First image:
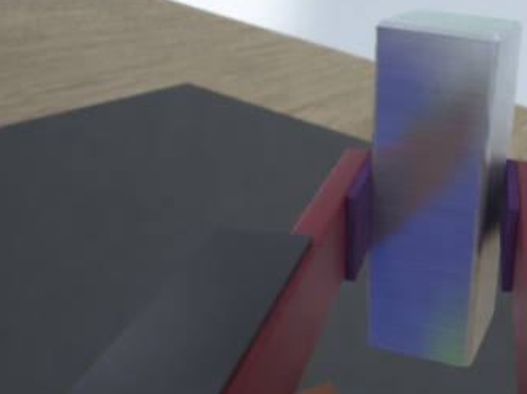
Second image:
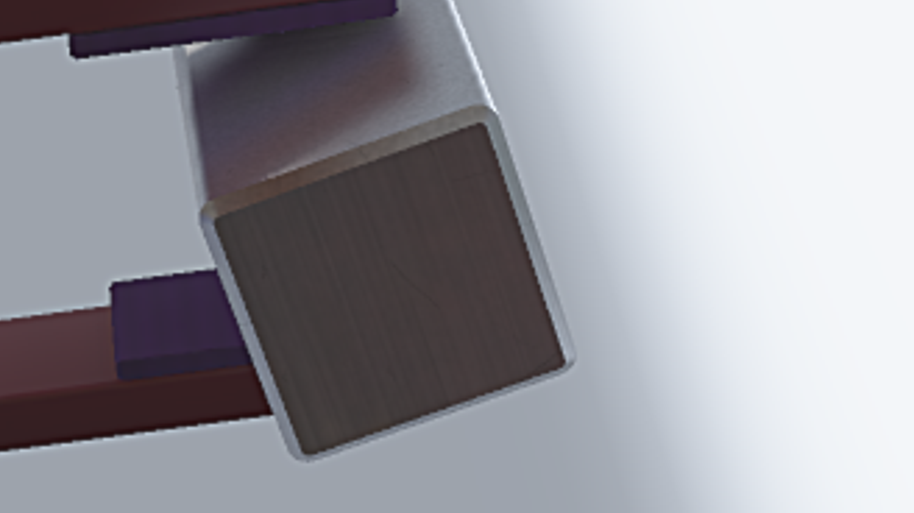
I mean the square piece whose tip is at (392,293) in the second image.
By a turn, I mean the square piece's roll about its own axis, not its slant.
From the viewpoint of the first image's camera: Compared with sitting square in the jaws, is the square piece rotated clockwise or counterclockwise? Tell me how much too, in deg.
Clockwise, 13.0°

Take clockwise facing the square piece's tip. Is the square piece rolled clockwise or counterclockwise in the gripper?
Counterclockwise

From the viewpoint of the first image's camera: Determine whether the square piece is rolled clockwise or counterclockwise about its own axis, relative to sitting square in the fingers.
Clockwise

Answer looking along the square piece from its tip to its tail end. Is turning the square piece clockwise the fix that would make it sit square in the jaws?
Yes

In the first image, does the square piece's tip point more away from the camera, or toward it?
Away
